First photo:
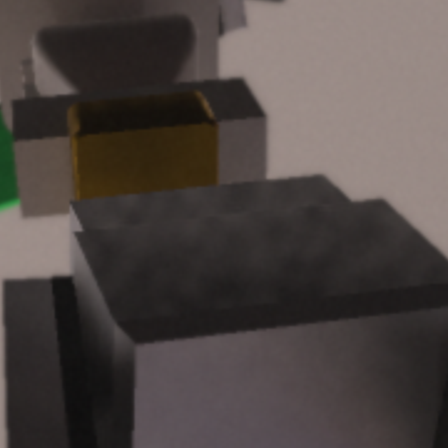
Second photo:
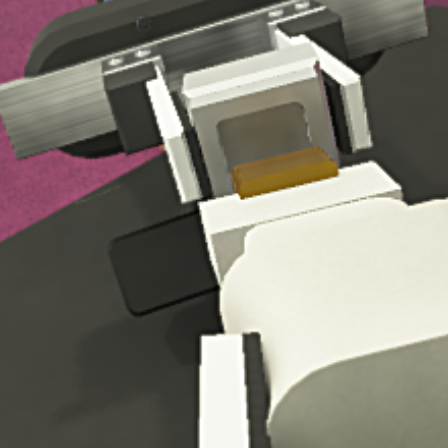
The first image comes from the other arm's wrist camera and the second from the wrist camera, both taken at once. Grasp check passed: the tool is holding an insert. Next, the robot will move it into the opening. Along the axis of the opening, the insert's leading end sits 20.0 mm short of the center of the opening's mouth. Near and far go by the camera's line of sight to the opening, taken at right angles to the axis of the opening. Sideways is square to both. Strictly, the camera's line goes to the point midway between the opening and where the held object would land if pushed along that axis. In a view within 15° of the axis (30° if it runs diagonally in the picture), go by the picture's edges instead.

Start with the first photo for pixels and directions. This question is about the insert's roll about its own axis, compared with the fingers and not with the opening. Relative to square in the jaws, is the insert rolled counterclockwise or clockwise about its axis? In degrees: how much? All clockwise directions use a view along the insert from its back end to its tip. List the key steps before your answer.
Across its tip, its midline runs from (79, 198) to (217, 185)
Square in the fingers, that would run from (80, 206) to (216, 176)
So it's rolled about 8° counterclockwise
=> 8° counterclockwise
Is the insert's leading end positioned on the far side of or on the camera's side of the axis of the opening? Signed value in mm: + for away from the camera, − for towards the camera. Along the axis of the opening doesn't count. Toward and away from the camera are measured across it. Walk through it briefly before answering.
The first photo: tip at (147, 191), opening at (191, 297)
The second photo: tip at (283, 198), opening at (267, 152)
Let g be the gap along the axis, d the offset away from the first photo's camera, and s the offset to the right in the first photo
s ≈ 2.0 mm
In the first photo it looks 13.3 mm out along the axis: 0.62 g - 0.79 d + 0.01 s = 13.3
In the second photo it looks 1.3 mm across the axis (right is positive): 0.43 d + 0.9 s = 1.3
Solving: g = 19.9 mm, d = -1.2 mm
=> -1.2
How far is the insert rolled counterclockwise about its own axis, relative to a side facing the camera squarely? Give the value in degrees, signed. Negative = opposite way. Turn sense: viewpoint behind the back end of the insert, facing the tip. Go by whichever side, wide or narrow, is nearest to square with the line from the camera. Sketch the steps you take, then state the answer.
Across its tip, its midline runs from (79, 198) to (217, 185)
Square to the camera, that would run from (82, 210) to (215, 172)
So it's rolled about 13° counterclockwise
=> 13
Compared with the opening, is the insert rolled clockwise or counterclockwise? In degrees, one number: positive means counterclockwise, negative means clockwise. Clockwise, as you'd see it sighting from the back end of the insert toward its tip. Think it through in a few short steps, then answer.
Across its tip, its midline runs from (79, 198) to (217, 185)
Matched to the opening, that would run from (79, 194) to (216, 189)
So it's rolled about 4° clockwise
=> -4
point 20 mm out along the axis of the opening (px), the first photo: (137, 208)
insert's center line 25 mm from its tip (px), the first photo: (123, 111)
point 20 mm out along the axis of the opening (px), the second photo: (274, 190)
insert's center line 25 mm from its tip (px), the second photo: (318, 254)
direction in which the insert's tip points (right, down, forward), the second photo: [-0.13, -0.42, 0.90]
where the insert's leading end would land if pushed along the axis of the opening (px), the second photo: (275, 160)
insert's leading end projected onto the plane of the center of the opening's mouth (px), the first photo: (203, 279)
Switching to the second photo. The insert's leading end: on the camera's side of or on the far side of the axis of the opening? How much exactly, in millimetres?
2.0 mm to the far side
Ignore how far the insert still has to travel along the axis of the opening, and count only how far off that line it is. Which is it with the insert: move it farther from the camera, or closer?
Move it closer to the camera, 2.0 mm.
